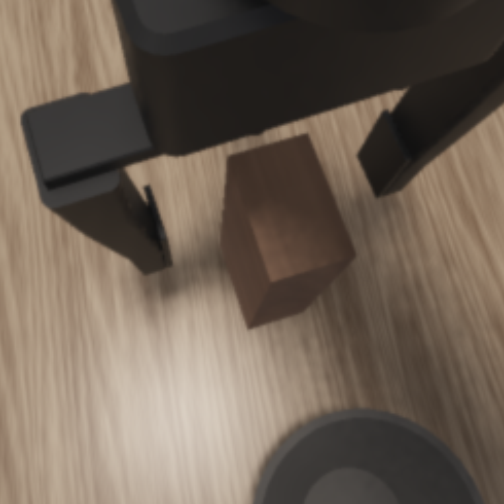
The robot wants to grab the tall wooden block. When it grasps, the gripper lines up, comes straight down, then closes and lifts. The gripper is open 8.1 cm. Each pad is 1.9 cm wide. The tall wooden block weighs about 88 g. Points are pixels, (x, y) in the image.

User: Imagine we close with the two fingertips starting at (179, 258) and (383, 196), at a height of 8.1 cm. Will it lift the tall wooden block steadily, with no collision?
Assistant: Yes.
